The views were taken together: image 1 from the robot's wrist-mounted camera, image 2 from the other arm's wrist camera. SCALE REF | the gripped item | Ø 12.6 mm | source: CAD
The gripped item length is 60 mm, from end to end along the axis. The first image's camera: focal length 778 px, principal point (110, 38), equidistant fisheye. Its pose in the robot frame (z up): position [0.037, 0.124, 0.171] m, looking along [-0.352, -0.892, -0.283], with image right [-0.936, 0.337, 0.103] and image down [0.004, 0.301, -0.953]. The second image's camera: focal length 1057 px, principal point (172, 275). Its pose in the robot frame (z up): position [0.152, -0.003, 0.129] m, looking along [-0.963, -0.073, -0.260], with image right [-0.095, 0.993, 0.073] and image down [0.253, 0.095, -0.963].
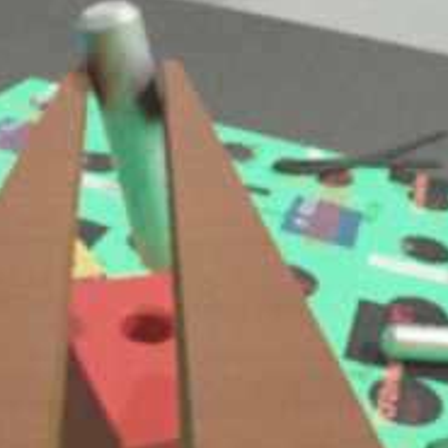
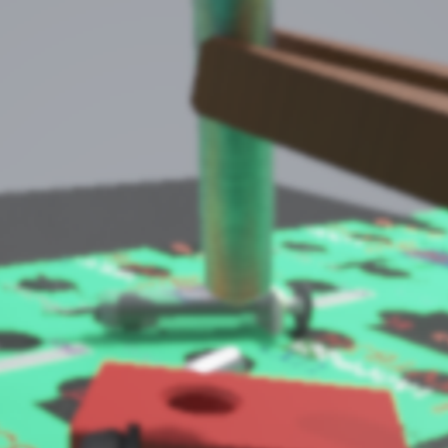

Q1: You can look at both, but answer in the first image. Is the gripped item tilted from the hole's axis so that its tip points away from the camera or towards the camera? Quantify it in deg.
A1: 4 degrees away

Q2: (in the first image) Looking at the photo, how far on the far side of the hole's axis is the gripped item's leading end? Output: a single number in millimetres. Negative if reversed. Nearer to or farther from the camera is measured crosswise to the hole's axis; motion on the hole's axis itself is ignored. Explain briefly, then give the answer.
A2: The first image: tip at (168, 262), hole at (146, 324)
The second image: tip at (238, 291), hole at (201, 399)
Let g be the gap along the axis, d the offset away from the first image's camera, and s the offset to the right in the first image
s ≈ 2.8 mm
In the first image it looks 14.4 mm out along the axis: 0.8 g + 0.6 d - 0.01 s = 14.4
In the second image it looks 5.0 mm across the axis (right is positive): -0.86 d + 0.5 s = 5.0
Solving: g = 21.2 mm, d = -4.2 mm
Answer: -4.2

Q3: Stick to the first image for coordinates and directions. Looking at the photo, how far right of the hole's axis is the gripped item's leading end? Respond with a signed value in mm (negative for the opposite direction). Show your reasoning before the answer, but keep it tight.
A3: Tip at (168, 262), hole at (146, 324)
Gap along the axis ≈ 21.3 mm
Pushed straight in, it lands at (156, 336)
Its miss has a component of 11.7 px right
Scale that way ≈ 4.24 px/mm
Offset = 11.7 / 4.24 = 2.8 mm
Answer: 2.8

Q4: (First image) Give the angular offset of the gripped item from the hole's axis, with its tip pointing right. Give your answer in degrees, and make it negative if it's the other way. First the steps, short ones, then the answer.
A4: Tip at (168, 262)
50 mm back along its center line: (116, 54)
If it were straight, that would be at (202, 47)
The difference has a component of 83.1 px left
At about 5.13 px/mm, that's 83.1 / 5.13 = 16.2 mm
Its top leans asin(16.2 / 50) = 19° that way, so its tip points right
Answer: 19
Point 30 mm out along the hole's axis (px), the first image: (163, 217)
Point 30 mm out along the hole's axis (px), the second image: (214, 242)
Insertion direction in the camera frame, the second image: [-0.07, 0.96, 0.26]
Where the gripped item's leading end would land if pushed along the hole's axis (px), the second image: (228, 401)
